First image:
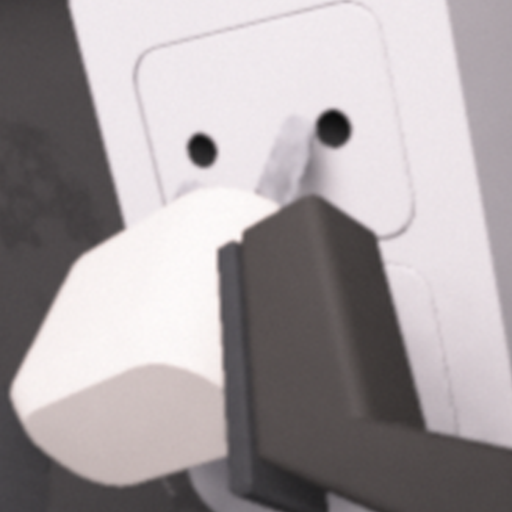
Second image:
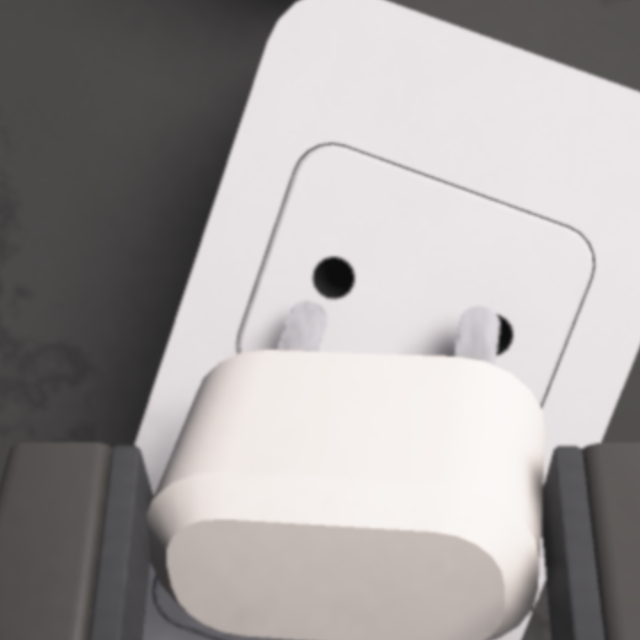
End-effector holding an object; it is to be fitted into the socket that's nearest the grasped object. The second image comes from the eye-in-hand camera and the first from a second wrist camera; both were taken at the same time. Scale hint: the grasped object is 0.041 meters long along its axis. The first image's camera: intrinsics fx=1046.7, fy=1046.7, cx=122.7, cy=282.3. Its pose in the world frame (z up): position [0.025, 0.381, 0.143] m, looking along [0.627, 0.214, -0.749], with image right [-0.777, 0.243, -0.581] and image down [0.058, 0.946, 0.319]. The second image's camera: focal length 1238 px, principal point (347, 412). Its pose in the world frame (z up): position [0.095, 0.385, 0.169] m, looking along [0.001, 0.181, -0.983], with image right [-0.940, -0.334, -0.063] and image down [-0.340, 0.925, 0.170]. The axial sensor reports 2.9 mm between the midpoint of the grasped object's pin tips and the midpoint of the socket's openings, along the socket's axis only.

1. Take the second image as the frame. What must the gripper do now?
Tilt the object's tail end 5.6° right and 28.3° up in the image, pivoting on its tip. Turn it 20.1° clockwise, as seen from its tail end. Shift the object 2.1 mm right and 0.9 mm up in the image. Then guide it straight in.

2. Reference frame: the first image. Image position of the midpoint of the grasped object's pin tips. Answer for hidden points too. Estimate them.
(244, 159)

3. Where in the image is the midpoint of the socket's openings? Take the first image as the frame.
(264, 140)

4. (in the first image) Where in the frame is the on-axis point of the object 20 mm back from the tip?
(196, 276)

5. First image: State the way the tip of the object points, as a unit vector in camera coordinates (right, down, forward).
[0.34, -0.73, 0.59]

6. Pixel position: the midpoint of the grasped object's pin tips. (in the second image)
(393, 317)

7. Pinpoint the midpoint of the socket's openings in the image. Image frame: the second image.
(412, 306)

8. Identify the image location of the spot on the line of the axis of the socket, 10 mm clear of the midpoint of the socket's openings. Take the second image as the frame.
(411, 314)

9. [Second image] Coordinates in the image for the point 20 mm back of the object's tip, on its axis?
(368, 430)

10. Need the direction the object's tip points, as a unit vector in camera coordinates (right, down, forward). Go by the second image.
[0.15, -0.62, 0.77]

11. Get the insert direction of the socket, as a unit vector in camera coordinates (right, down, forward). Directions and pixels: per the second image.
[0.06, -0.17, 0.98]

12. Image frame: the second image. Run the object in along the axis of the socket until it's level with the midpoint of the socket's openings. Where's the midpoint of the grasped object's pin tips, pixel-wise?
(394, 314)

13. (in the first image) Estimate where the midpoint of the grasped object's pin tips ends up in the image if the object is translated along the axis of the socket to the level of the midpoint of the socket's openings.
(255, 154)
